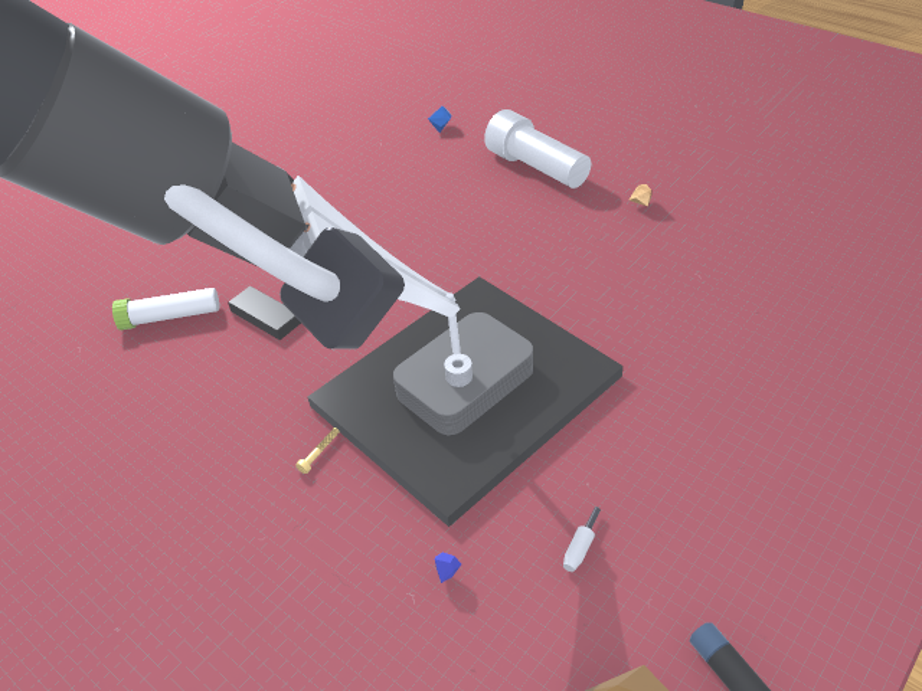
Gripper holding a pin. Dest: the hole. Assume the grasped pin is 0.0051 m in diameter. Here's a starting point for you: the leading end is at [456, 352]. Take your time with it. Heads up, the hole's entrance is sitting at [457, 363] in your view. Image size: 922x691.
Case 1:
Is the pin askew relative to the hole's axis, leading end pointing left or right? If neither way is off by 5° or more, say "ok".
ok

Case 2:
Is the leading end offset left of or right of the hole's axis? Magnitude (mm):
0 mm

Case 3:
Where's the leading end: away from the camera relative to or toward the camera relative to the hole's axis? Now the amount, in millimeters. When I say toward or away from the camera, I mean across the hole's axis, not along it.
0 mm
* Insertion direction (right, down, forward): [0.06, 0.70, 0.72]
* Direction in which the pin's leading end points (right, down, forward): [0.08, 0.67, 0.74]
